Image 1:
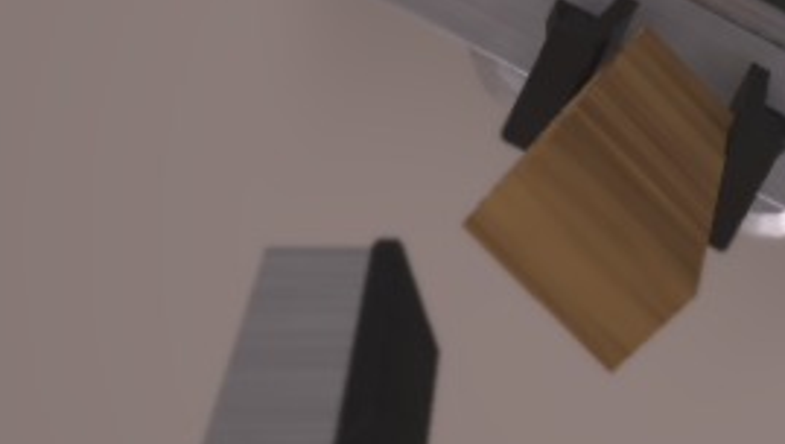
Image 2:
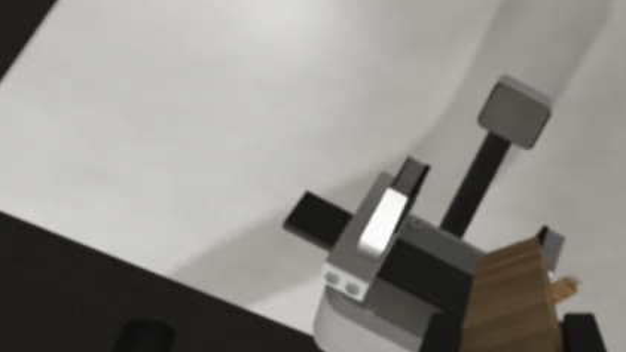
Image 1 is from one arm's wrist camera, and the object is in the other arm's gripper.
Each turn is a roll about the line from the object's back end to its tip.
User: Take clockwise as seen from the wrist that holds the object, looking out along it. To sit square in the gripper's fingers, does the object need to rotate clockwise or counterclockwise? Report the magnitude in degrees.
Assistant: clockwise, 19°
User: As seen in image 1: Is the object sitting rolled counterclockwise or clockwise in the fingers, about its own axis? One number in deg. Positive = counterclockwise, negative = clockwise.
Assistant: -19
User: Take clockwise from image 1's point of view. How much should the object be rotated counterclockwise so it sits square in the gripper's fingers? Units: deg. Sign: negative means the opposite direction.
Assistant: +19
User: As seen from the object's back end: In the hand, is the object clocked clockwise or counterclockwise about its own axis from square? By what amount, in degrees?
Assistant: counterclockwise, 19°
